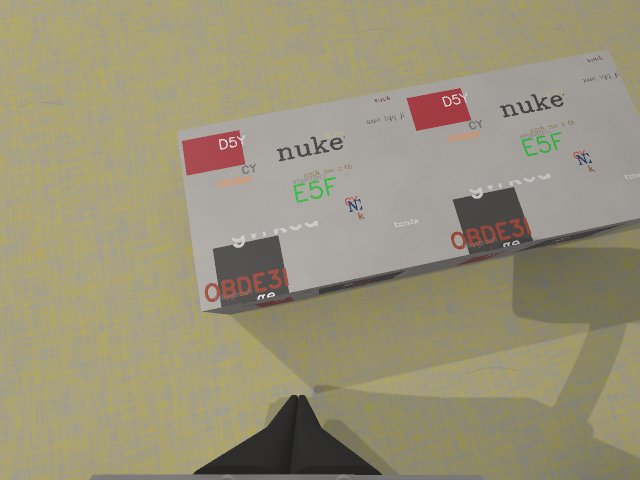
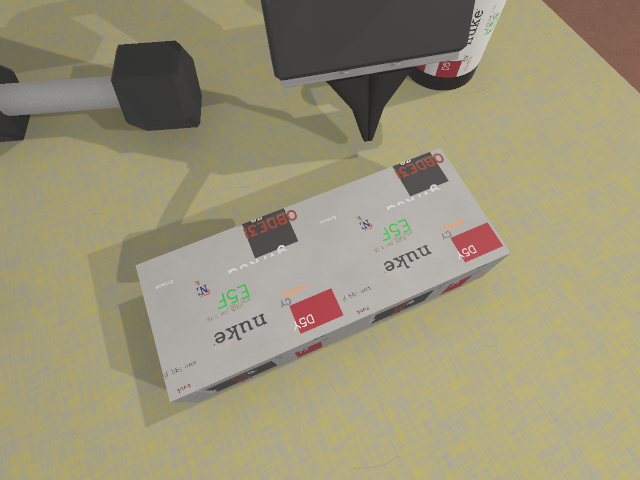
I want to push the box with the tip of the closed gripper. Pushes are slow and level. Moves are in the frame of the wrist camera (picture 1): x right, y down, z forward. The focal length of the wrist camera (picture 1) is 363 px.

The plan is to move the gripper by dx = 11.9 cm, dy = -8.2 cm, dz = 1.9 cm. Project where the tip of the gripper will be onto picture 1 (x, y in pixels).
(530, 227)

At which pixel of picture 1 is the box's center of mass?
(409, 188)

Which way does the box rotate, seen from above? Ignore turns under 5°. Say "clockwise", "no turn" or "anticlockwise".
anticlockwise

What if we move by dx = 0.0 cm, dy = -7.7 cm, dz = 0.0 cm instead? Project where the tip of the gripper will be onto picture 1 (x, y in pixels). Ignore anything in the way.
(298, 237)

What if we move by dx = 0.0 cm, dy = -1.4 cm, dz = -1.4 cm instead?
(296, 383)
